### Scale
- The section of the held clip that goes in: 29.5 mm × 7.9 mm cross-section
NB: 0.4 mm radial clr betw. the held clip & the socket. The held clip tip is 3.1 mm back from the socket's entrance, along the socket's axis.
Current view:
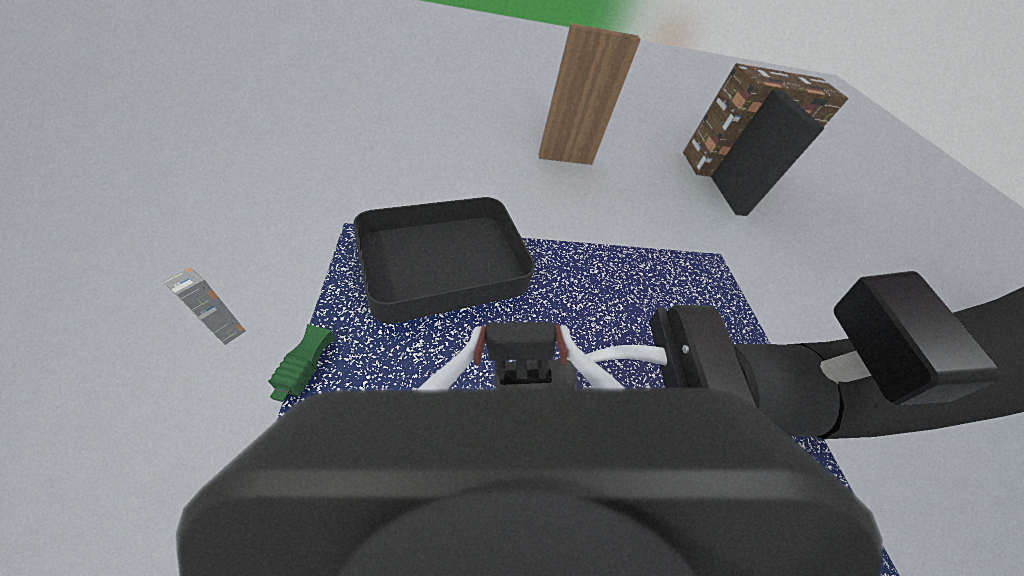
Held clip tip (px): [521, 372]
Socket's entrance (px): [525, 376]
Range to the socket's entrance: 21.6 cm
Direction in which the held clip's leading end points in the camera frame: [0.04, 0.59, 0.81]
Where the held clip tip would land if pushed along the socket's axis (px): [522, 374]
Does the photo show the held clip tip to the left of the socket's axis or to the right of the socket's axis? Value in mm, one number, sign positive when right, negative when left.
-1.4
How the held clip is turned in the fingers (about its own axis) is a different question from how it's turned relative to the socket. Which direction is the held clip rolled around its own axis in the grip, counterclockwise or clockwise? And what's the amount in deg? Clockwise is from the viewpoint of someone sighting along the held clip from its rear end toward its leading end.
0 degrees
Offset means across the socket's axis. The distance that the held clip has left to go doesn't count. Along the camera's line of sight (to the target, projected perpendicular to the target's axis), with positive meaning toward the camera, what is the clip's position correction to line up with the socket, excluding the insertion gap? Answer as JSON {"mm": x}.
{"mm": 1.7}
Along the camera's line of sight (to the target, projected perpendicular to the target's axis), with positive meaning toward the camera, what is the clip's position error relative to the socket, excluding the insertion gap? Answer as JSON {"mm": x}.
{"mm": -1.7}
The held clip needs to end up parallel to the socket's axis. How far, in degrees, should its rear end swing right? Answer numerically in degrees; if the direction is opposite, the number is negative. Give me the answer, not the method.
-5
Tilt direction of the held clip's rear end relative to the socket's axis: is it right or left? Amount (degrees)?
Right, 5 degrees
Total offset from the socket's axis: 2.2 mm
